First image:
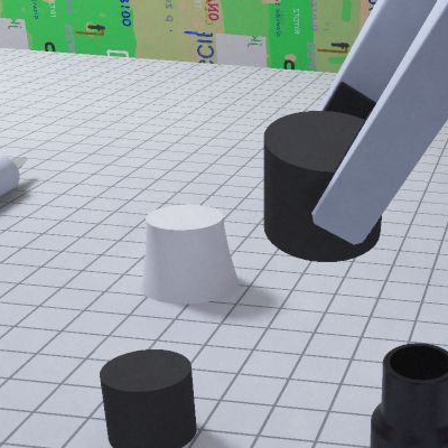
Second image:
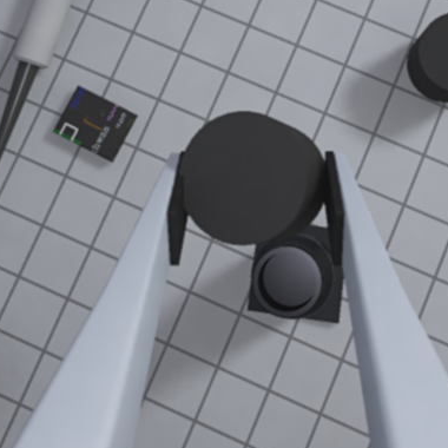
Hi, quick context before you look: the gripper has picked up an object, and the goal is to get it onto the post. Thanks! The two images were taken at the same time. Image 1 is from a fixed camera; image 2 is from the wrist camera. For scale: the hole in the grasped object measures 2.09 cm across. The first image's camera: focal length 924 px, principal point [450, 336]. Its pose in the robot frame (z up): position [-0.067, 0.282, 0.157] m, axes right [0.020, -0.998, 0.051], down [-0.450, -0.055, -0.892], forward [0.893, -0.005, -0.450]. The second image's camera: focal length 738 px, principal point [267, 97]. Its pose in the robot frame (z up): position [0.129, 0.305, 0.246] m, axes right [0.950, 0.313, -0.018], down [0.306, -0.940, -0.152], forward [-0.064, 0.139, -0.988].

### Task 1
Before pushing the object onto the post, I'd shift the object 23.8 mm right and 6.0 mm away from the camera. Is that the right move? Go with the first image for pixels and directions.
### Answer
No. Swing the object's rear end 3° left and 8° away from the camera, pivoting on its leading end. Then make that move, and push it straight on.
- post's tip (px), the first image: [420, 362]
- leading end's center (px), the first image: [322, 229]
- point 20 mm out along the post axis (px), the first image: [424, 293]
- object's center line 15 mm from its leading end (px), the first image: [325, 169]
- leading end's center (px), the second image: [270, 181]
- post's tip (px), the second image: [286, 281]
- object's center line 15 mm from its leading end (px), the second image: [251, 178]
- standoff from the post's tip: 38.8 mm
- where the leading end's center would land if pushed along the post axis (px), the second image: [285, 188]
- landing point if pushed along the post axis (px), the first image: [323, 373]
